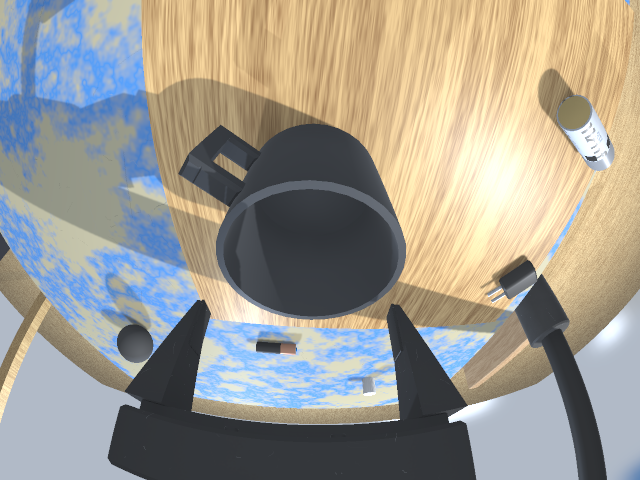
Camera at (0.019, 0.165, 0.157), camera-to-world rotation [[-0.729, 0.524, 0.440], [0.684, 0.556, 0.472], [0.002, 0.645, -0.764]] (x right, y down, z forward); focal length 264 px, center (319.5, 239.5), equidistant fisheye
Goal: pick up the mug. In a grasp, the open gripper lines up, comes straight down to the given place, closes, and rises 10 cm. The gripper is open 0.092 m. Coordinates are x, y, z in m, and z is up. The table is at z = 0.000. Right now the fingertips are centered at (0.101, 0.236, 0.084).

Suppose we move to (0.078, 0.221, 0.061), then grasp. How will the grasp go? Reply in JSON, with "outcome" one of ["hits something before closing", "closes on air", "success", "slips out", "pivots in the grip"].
{"outcome": "success"}

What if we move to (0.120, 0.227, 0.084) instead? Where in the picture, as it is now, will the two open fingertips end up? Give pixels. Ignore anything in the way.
(181, 310) and (349, 318)

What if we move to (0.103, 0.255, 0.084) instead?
(236, 323) and (403, 324)

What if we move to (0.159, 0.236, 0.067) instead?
(178, 316) and (308, 324)

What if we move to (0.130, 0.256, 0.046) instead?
(228, 291) and (359, 294)
